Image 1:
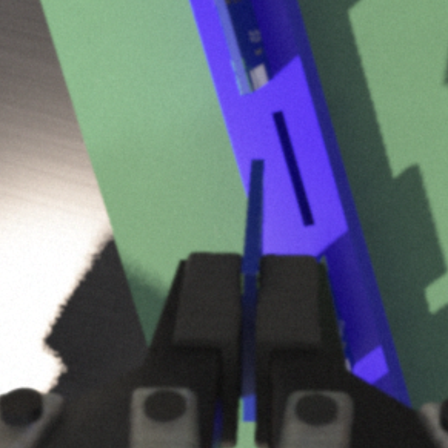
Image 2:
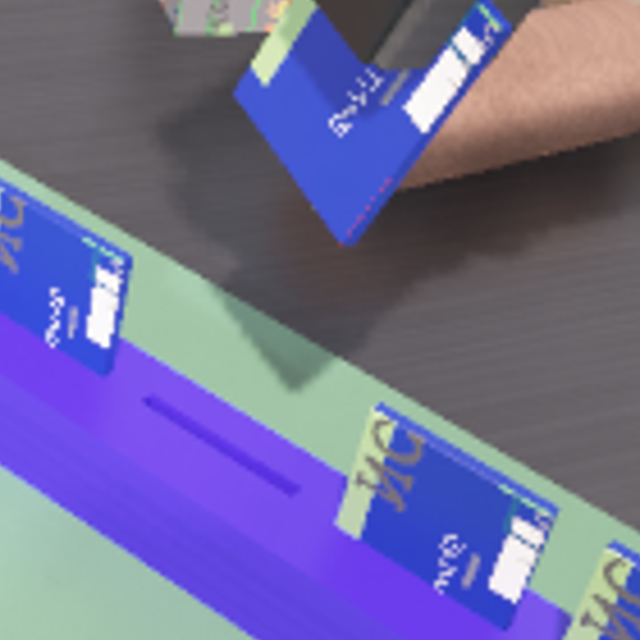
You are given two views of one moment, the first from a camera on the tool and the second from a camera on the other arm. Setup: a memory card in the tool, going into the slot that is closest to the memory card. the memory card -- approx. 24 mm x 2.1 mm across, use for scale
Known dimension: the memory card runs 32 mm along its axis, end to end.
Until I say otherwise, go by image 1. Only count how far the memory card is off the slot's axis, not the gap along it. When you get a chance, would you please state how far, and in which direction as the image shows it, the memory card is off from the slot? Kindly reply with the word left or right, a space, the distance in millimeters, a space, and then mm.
right 1.5 mm
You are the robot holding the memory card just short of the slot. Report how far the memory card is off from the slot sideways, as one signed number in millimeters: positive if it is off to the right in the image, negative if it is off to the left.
+1.5 mm
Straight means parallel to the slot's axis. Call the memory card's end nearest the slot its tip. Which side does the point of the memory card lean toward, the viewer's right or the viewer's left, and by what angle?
The viewer's left, 10°
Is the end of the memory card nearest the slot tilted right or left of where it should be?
left
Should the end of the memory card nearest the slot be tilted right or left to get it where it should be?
right
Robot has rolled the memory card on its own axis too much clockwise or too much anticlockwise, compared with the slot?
clockwise
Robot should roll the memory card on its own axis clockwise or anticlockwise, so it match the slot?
anticlockwise
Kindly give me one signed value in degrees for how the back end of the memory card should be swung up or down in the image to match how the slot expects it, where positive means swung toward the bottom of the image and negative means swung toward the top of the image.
-14°
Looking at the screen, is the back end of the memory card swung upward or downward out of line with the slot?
downward
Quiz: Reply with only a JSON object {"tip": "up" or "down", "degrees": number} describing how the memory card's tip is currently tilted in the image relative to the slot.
{"tip": "up", "degrees": 14}
